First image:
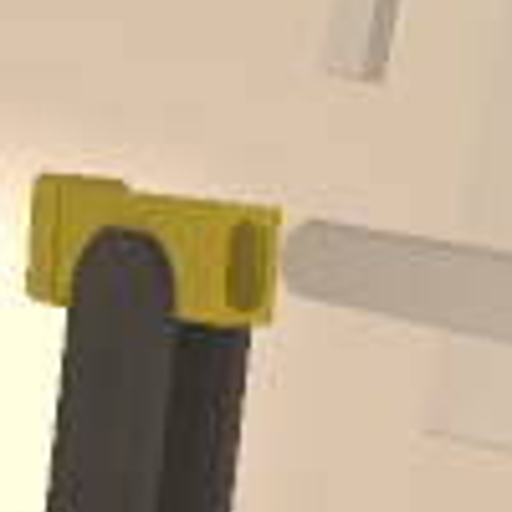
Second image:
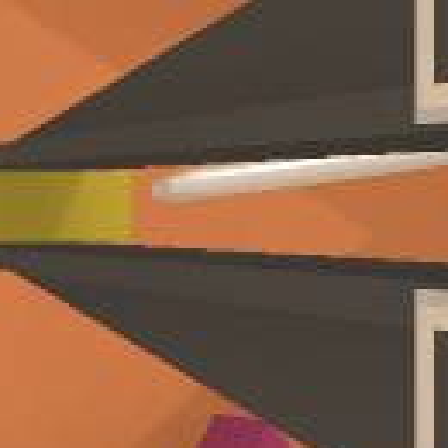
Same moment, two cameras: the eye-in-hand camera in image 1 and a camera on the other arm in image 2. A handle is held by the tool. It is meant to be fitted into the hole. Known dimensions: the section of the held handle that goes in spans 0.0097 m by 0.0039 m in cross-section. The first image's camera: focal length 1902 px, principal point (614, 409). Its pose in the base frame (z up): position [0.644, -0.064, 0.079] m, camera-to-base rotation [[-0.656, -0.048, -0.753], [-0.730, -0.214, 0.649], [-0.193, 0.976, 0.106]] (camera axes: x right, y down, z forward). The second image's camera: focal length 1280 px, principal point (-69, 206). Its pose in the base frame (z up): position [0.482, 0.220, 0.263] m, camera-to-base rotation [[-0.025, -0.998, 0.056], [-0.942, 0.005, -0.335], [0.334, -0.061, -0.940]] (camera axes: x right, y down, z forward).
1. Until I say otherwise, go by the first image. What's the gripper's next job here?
Swing the handle's back end 6 degrees away from the camera, pivoting on its leading end. Turn it 10 degrees counterclockwise, as seen from its back end. Move the handle 2.2 mm down in the image and 3.0 mm away from the camera. Then push it straight in.
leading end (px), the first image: (289, 254)
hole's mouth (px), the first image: (246, 265)
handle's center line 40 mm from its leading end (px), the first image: (487, 293)
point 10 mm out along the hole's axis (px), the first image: (296, 273)
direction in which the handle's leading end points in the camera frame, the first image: [-0.66, -0.17, 0.73]
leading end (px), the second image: (161, 188)
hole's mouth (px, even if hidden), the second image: (102, 206)
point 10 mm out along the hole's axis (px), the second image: (159, 206)
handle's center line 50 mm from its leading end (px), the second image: (416, 156)
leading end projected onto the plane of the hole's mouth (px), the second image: (93, 187)
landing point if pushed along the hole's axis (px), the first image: (230, 246)
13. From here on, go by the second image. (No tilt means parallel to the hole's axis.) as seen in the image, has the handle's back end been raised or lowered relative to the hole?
it's been raised.
